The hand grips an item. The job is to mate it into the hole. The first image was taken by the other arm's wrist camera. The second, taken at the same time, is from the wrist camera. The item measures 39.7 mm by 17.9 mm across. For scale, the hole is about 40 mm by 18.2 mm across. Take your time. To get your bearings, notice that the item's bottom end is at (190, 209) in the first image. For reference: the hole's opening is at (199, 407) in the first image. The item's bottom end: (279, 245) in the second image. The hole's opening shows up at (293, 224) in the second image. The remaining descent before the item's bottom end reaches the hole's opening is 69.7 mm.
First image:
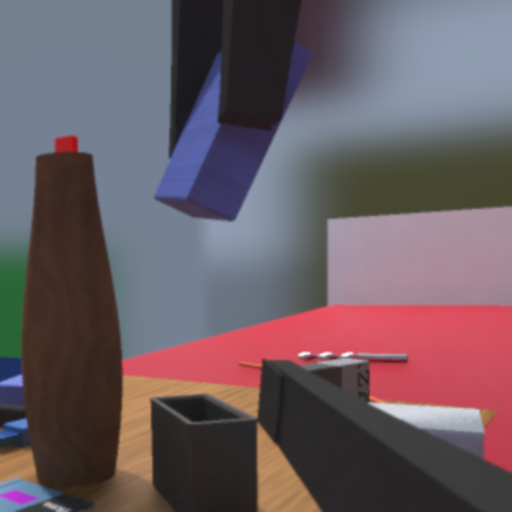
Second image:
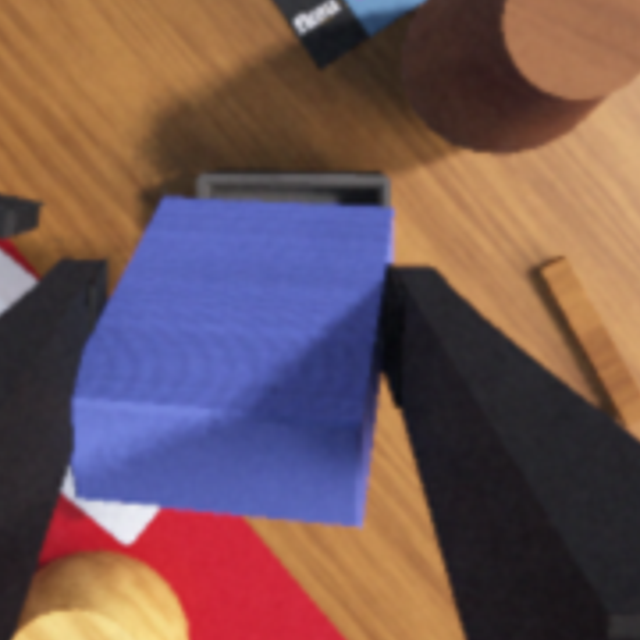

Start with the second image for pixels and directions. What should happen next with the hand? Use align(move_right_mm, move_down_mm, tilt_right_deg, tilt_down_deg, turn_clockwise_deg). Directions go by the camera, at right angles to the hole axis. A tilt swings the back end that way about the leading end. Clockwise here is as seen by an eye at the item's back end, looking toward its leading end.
align(0.0, 1.9, 7, -25, 0)
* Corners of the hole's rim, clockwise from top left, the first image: (158, 398), (203, 395), (247, 417), (194, 421)
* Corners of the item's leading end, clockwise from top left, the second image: (170, 199), (389, 209), (388, 290), (177, 278)
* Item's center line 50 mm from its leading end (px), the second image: (221, 430)
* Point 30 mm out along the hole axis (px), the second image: (288, 235)
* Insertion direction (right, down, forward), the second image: [0.07, -0.07, 0.99]
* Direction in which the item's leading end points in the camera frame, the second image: [0.18, -0.48, 0.86]
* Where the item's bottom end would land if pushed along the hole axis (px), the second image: (293, 216)
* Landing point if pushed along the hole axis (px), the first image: (194, 407)
